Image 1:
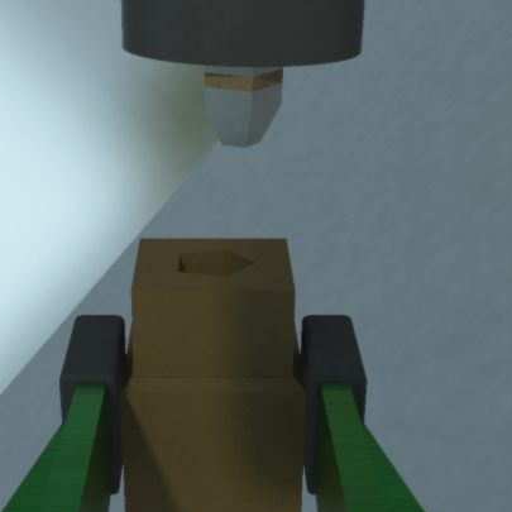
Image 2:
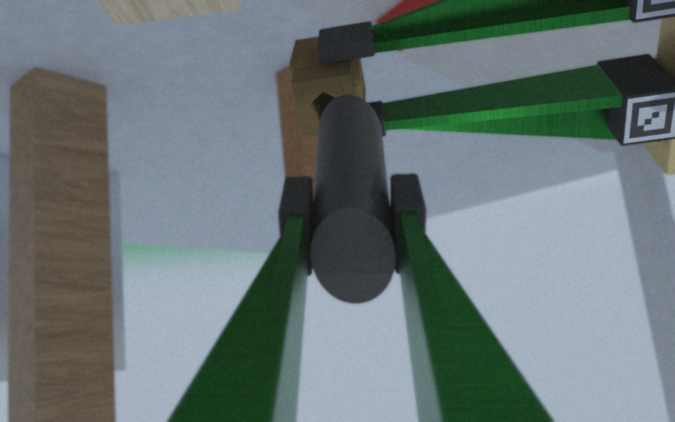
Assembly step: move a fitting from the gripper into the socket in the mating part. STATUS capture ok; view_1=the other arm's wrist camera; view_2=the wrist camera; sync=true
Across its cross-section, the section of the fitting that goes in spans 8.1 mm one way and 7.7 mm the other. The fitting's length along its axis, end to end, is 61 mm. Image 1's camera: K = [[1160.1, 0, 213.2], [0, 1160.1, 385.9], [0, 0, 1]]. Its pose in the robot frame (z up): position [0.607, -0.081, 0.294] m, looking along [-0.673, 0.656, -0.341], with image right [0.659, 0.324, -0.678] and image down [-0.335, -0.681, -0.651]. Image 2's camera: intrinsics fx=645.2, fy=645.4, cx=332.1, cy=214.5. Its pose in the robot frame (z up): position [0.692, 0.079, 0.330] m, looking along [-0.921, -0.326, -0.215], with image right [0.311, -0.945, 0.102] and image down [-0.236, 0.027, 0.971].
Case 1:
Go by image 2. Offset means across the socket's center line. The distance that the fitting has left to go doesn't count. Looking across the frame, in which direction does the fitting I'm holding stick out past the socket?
To the right.

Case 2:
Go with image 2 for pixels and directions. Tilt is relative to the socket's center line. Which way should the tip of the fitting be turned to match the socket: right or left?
Right

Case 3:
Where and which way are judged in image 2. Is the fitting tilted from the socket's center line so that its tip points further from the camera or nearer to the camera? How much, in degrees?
further, 1°

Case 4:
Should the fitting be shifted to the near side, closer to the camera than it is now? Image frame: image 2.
No

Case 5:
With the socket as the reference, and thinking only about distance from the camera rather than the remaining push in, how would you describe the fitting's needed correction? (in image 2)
Further from the camera
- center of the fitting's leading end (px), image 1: (239, 141)
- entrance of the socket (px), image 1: (213, 262)
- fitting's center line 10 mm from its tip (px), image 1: (241, 44)
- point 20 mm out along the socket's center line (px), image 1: (213, 89)
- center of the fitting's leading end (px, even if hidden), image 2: (349, 120)
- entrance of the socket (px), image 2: (326, 107)
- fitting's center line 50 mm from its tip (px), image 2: (352, 225)
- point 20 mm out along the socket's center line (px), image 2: (322, 139)
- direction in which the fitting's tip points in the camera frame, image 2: [0.01, -0.57, 0.82]
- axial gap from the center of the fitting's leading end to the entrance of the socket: 16 mm
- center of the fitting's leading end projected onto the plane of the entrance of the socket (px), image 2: (351, 95)
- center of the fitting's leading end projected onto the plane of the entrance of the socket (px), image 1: (237, 287)

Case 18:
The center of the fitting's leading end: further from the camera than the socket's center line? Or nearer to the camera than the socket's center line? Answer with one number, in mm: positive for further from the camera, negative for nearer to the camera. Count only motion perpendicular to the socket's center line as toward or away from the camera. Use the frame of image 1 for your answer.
-8

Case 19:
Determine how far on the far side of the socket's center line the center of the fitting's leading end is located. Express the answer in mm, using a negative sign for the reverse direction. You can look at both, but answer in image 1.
-8
